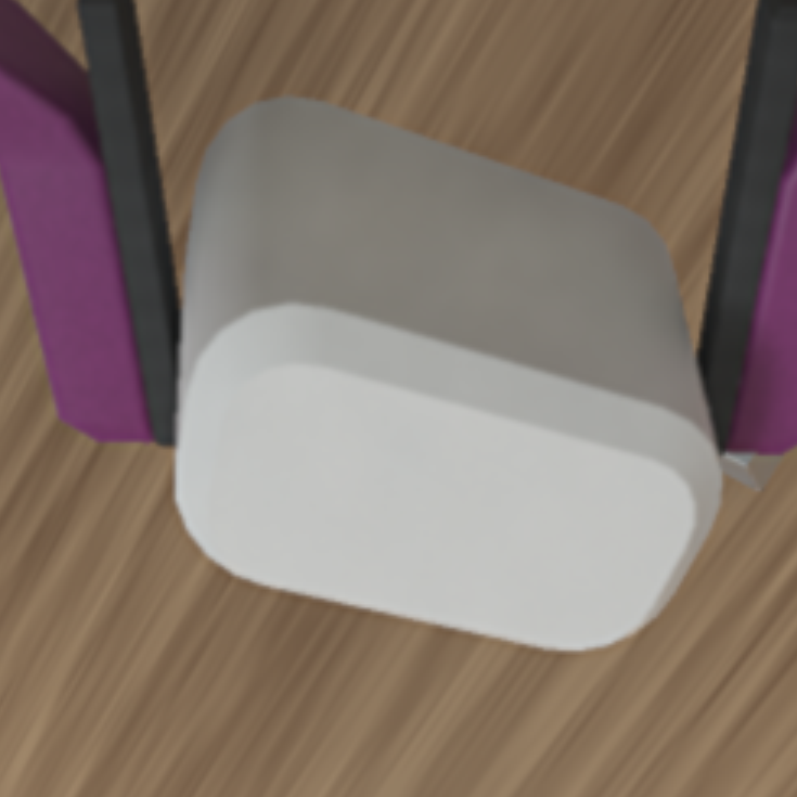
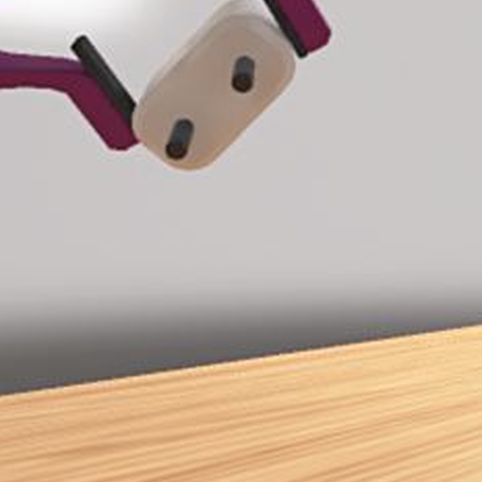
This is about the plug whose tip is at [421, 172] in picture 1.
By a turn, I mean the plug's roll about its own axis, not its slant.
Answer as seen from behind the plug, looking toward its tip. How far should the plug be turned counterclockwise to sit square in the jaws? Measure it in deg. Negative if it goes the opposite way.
+17
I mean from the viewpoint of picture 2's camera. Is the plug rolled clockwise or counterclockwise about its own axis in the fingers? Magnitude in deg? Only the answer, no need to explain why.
17° counterclockwise
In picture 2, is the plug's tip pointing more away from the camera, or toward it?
Toward
